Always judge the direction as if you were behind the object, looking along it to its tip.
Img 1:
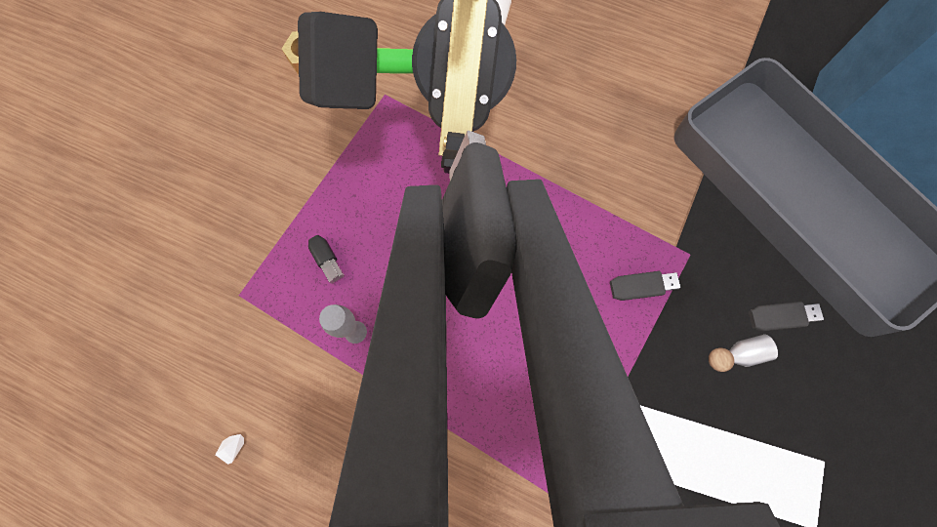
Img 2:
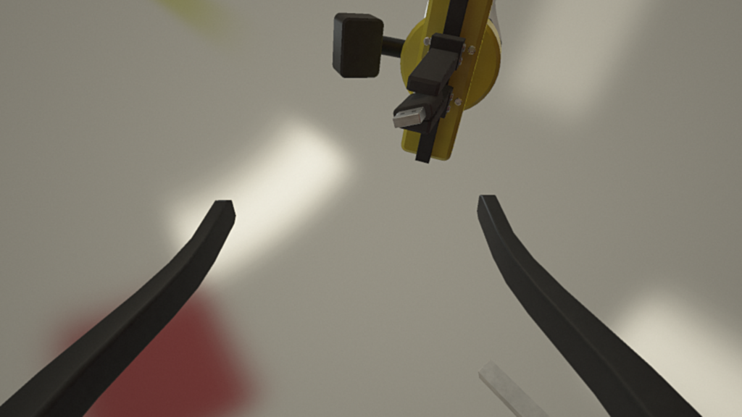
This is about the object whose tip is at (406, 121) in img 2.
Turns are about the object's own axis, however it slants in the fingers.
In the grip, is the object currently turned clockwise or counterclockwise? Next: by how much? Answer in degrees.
clockwise, 25°
